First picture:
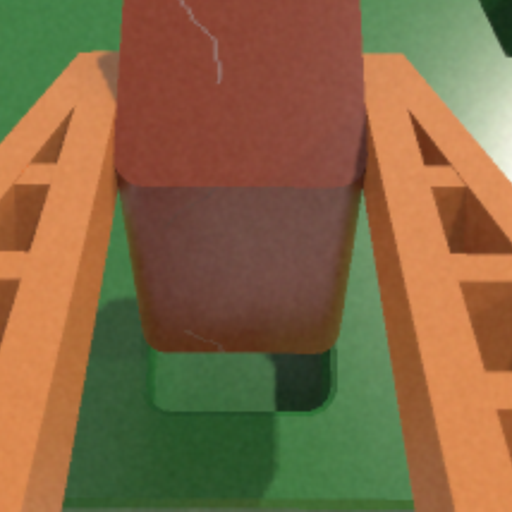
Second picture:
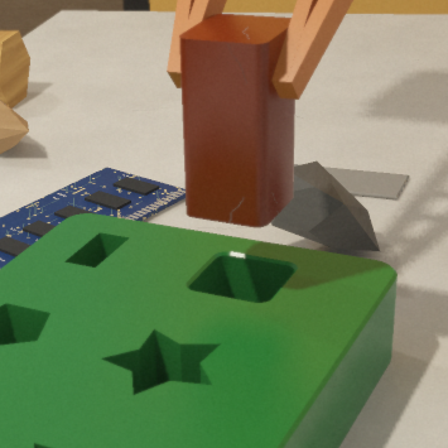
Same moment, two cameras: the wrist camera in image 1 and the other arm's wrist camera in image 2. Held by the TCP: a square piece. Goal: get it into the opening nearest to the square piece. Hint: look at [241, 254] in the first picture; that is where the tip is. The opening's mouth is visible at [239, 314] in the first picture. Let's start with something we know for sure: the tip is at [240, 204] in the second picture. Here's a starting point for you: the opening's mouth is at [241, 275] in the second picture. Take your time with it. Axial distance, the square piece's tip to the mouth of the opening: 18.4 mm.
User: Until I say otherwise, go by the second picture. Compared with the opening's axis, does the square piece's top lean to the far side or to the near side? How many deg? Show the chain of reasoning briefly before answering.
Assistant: Tip at [240, 204]
30 mm back along its center line: [238, 76]
If it were straight, that would be at [238, 76]
The difference has a component of 0.3 px to the near side
At about 1.44 px/mm, that's 0.3 / 1.44 = 0.2 mm
Its top leans asin(0.2 / 30) = 0° that way
Answer: 0°
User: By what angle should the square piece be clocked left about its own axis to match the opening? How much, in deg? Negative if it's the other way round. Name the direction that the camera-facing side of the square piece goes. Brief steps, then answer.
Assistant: Across its tip, its midline runs from [200, 198] to [280, 211]
Matched to the opening, that would run from [200, 198] to [280, 211]
So it's rolled about 0°
Answer: 0
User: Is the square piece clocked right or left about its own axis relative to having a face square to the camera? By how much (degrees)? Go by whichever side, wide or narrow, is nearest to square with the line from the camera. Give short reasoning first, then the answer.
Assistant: Across its tip, its midline runs from [200, 198] to [280, 211]
Square to the camera, that would run from [196, 206] to [283, 203]
So it's rolled about 23° left
Answer: left, 23°
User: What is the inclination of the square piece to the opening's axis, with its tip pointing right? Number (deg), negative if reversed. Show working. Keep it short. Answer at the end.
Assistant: Tip at [240, 204]
30 mm back along its center line: [238, 76]
If it were straight, that would be at [238, 76]
The difference has a component of 0.3 px right
At about 4.72 px/mm, that's 0.3 / 4.72 = 0.1 mm
Its top leans asin(0.1 / 30) = 0° that way
Answer: 0
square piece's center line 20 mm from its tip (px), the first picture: [241, 174]
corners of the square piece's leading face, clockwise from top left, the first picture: [149, 163], [334, 163], [341, 353], [140, 352]
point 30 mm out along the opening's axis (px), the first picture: [239, 211]
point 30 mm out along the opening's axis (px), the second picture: [240, 156]
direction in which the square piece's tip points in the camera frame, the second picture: [0.08, 0.86, 0.51]
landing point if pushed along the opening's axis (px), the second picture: [240, 276]
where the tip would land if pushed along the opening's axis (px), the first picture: [241, 313]
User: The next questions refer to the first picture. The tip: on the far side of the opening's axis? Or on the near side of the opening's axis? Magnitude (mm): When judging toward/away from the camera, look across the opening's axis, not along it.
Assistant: far side, 0.1 mm
